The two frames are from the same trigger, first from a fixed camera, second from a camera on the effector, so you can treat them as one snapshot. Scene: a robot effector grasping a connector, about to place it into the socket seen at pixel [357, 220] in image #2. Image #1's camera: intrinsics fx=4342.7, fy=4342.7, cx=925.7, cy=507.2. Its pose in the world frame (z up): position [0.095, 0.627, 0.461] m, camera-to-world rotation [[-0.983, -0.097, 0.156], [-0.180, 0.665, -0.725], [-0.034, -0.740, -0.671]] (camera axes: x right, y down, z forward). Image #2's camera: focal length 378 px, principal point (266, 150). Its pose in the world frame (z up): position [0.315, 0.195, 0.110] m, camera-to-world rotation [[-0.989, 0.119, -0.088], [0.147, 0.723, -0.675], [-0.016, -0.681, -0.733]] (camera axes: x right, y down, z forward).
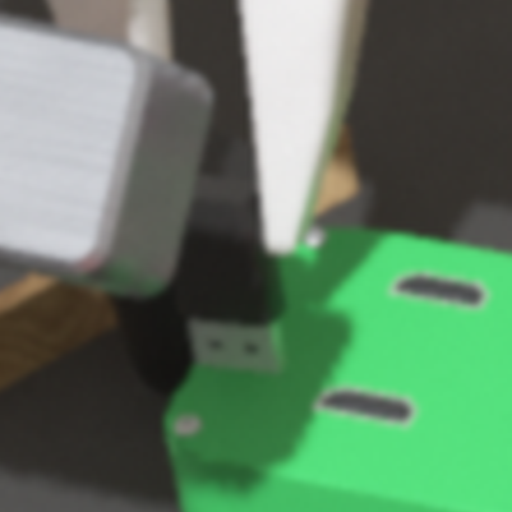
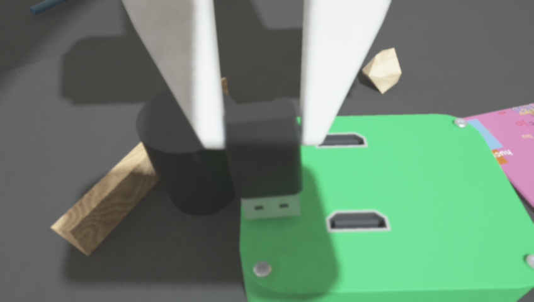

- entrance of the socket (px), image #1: (368, 405)
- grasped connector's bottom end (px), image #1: (244, 362)
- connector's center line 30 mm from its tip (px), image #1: (212, 195)
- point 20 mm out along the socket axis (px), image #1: (352, 305)
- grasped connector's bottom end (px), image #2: (272, 211)
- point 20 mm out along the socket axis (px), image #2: (371, 170)
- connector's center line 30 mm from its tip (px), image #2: (259, 116)
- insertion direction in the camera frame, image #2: [0.02, 0.68, 0.73]
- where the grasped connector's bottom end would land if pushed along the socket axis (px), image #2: (272, 215)
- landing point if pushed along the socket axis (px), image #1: (246, 371)
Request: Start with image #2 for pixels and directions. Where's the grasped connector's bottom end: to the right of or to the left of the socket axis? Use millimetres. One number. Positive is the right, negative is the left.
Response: -21.7
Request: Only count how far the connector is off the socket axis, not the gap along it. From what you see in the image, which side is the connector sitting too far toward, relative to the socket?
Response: The left
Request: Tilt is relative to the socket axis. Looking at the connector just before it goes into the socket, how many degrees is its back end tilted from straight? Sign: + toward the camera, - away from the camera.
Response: -5.4°
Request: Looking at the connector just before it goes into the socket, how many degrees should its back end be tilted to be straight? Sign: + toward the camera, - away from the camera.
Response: +5.4°
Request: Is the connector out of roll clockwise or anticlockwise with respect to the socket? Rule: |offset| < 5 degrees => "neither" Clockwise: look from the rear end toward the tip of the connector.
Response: neither
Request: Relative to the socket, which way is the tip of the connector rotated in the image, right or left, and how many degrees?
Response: Right, 5.9 degrees
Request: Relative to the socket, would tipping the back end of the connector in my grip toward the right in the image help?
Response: Yes
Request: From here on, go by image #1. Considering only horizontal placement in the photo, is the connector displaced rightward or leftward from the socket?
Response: It's displaced leftward.
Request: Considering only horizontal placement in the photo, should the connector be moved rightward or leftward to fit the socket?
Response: It should be moved rightward.
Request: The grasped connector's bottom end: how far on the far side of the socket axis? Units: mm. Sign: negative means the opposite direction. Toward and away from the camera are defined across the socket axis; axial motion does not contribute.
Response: 12.8
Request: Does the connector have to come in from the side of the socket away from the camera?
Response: Yes
